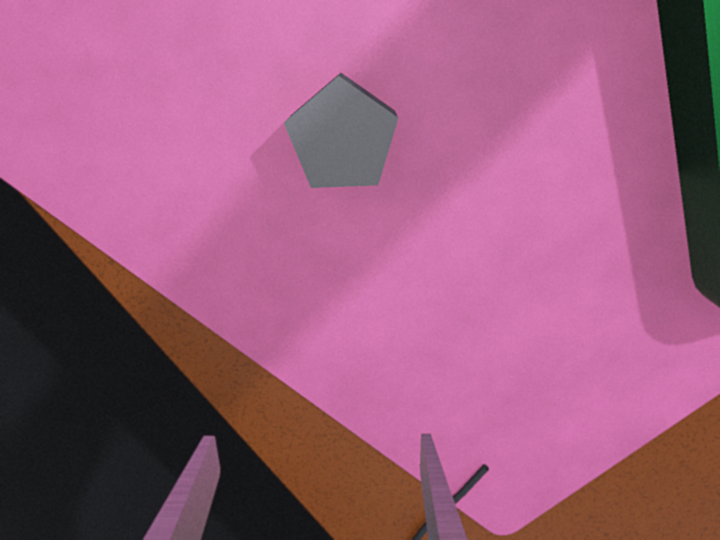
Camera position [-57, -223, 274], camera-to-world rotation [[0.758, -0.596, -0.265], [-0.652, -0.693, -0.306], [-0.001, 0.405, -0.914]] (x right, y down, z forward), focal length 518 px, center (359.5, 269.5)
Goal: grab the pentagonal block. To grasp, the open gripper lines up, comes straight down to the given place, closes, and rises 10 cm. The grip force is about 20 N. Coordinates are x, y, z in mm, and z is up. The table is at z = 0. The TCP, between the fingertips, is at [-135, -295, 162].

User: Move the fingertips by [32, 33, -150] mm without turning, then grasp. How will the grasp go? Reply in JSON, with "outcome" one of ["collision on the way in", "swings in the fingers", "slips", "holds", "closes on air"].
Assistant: {"outcome": "holds"}

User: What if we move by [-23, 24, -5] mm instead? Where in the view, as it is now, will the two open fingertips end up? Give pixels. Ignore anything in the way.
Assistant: [105, 431] and [304, 429]

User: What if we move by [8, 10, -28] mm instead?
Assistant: [232, 357] and [410, 355]
